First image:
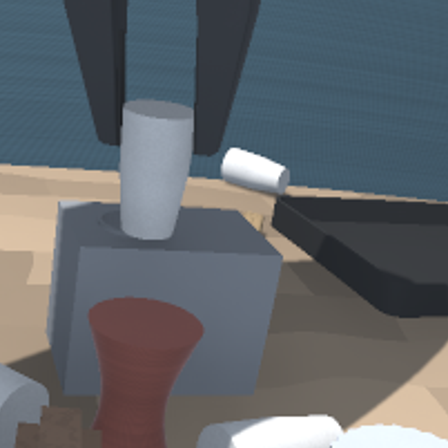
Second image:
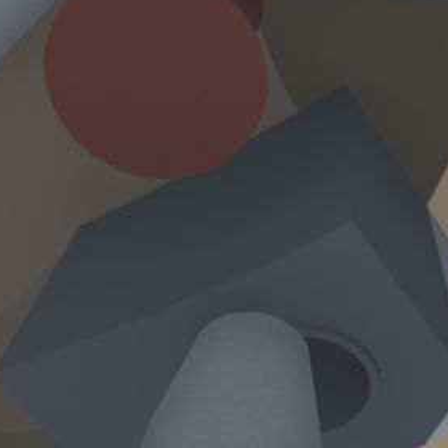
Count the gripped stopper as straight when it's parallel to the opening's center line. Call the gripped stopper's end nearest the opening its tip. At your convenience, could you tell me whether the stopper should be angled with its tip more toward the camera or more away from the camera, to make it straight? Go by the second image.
Toward

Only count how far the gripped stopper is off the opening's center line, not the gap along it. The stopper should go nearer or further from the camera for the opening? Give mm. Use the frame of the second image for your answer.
Further, 7 mm.

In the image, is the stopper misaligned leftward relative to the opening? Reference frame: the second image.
Yes
